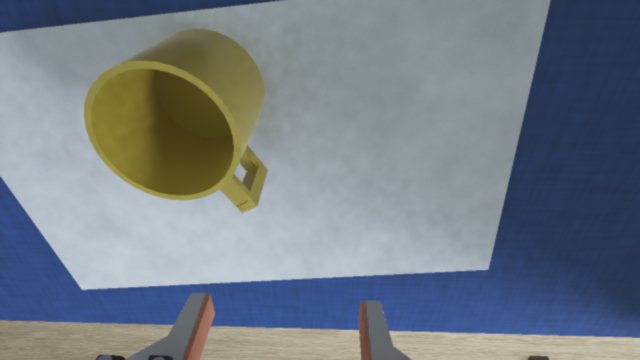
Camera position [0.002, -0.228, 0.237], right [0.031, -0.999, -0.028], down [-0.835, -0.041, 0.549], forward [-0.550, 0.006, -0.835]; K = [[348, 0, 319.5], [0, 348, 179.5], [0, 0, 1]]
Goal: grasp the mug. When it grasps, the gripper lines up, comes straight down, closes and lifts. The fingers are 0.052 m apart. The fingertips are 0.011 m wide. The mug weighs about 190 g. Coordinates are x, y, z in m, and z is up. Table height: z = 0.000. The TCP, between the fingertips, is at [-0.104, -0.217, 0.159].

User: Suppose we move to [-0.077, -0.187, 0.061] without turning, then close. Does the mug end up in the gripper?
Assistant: Yes.
